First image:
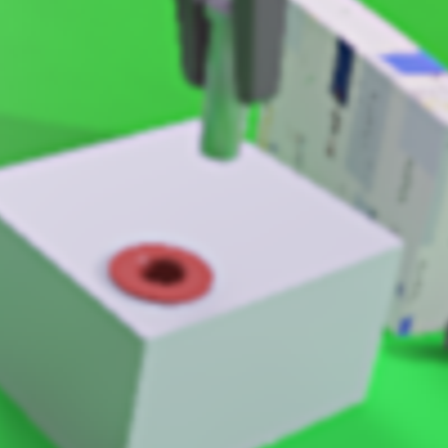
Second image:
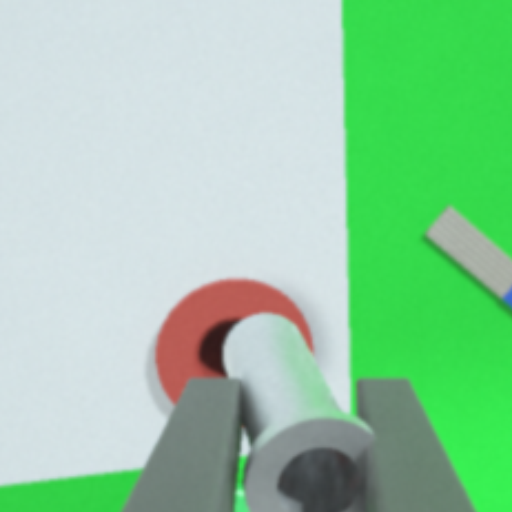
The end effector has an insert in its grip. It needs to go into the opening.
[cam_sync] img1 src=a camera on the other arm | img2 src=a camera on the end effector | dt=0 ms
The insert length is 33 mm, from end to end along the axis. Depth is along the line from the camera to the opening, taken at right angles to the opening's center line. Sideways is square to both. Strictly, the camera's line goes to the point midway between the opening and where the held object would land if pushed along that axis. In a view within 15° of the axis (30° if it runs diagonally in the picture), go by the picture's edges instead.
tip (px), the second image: (264, 352)
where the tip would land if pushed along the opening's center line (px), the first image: (202, 259)
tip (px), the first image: (218, 152)
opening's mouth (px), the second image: (235, 357)
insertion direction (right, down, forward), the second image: [-0.18, -0.36, 0.91]
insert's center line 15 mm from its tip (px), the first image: (227, 86)
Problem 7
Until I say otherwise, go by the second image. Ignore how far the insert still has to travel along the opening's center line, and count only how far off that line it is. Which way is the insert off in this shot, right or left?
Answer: It's off to the right.
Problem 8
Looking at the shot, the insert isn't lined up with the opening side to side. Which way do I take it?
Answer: Left
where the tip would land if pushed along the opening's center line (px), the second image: (237, 286)
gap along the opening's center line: 26 mm
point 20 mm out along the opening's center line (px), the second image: (254, 413)
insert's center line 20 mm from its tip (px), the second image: (293, 424)
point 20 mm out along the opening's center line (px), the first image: (173, 188)
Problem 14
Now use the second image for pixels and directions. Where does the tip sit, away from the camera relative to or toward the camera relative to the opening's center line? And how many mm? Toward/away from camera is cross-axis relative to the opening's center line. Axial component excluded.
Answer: toward, 10 mm
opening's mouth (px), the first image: (161, 270)
